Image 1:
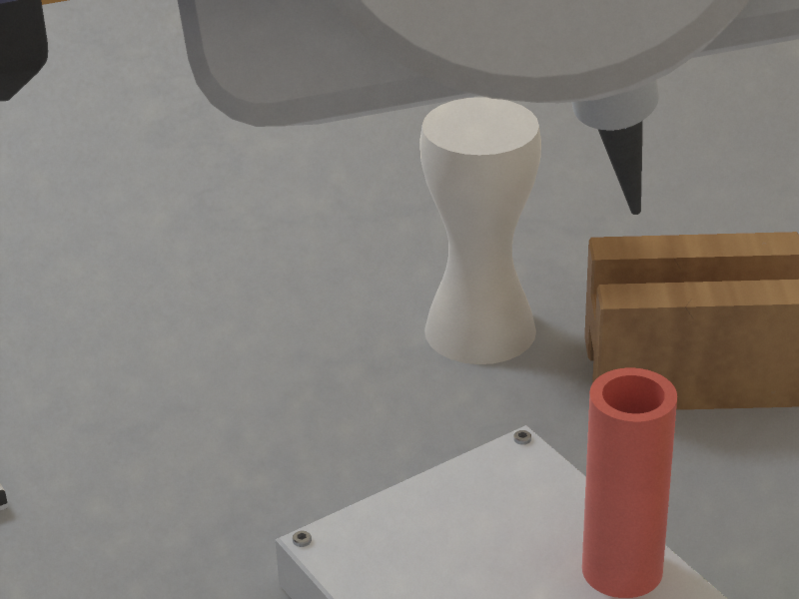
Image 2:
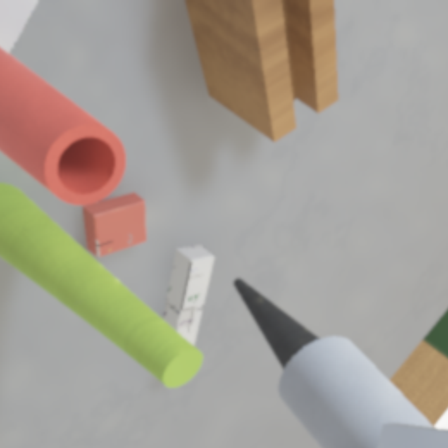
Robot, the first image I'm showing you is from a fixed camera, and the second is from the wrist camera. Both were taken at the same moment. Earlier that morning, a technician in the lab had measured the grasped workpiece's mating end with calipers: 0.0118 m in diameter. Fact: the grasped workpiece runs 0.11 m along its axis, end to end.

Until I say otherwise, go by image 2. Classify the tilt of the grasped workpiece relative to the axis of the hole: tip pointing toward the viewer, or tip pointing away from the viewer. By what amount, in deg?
16 deg away
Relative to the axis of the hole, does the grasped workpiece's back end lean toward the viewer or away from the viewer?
Toward
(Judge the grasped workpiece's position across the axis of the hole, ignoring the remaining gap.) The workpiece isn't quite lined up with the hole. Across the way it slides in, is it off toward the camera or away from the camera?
toward
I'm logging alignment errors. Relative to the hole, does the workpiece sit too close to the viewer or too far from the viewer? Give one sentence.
It sits too close to the viewer.
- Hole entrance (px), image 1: (633, 394)
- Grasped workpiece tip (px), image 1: (636, 211)
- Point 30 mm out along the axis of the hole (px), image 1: (639, 296)
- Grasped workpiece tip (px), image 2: (237, 282)
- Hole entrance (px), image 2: (87, 166)
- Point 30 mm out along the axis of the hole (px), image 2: (169, 230)
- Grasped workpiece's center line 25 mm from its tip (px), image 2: (293, 344)
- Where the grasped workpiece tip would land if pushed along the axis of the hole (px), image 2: (81, 160)
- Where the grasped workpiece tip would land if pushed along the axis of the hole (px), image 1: (625, 396)
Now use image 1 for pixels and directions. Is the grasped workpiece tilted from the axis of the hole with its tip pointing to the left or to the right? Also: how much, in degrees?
9 deg right
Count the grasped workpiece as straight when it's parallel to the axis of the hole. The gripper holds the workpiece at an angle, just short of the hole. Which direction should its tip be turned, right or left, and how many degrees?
Left, 9 degrees
